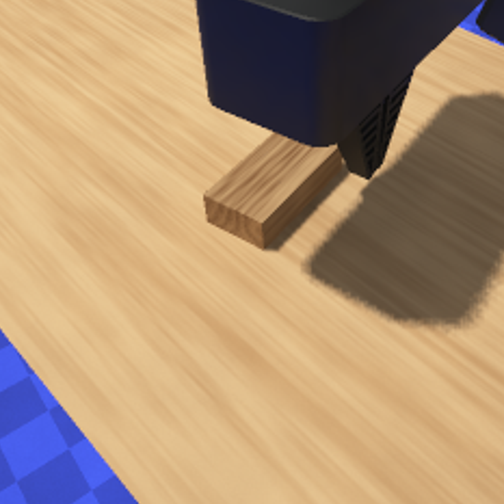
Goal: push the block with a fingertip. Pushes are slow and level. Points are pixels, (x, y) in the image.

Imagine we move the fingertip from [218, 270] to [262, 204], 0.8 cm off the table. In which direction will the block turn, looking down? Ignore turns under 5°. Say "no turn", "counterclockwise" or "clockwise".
no turn
